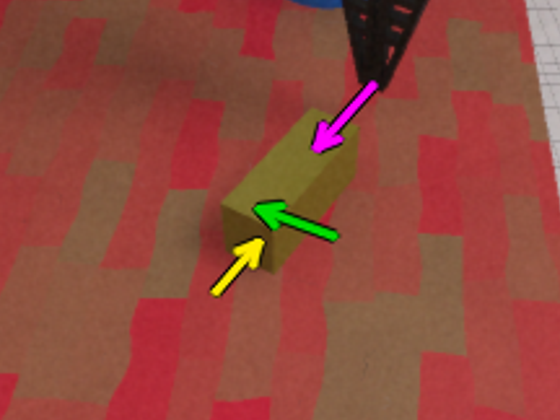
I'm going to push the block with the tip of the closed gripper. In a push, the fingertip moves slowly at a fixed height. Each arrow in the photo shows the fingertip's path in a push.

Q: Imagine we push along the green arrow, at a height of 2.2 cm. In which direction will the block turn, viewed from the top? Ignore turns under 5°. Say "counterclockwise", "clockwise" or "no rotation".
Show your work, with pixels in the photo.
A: The push goes from (333, 236) to (259, 208).
In the photo, it goes mostly left.
The center of mass is at (293, 188). Projected to the push's height, it's at (293, 173).
The push's line passes below the center of mass.
Pushing left, below the center of mass, turns it clockwise.
Answer: clockwise
